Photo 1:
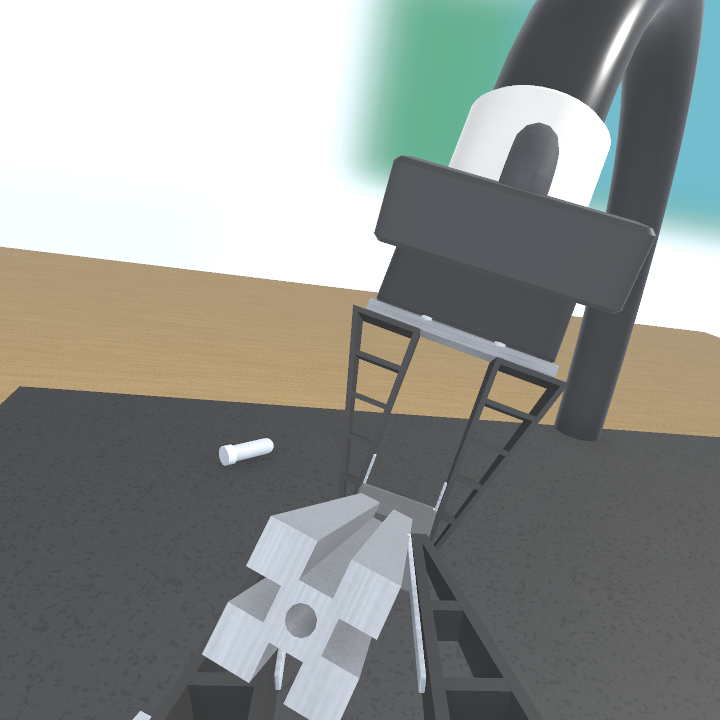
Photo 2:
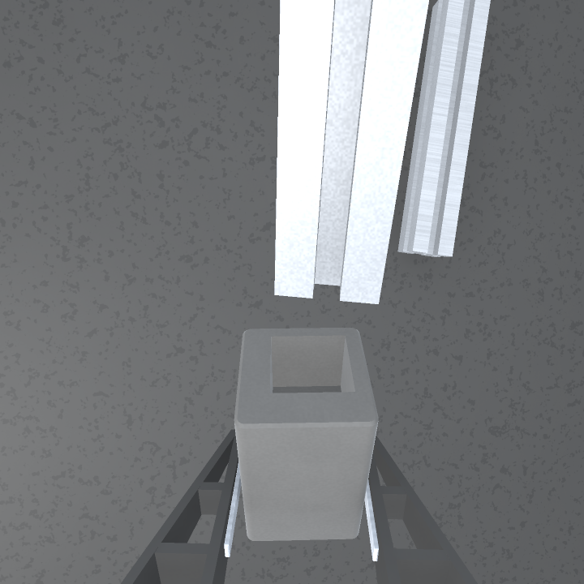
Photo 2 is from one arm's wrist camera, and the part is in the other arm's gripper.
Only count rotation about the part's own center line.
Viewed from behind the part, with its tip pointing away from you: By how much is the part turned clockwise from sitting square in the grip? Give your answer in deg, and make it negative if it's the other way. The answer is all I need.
25
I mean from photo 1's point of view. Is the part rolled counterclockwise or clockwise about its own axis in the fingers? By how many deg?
clockwise, 25°
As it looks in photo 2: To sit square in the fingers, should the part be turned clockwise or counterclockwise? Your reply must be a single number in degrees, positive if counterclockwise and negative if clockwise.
25
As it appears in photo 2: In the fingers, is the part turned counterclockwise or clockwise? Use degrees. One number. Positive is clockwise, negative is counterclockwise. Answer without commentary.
25
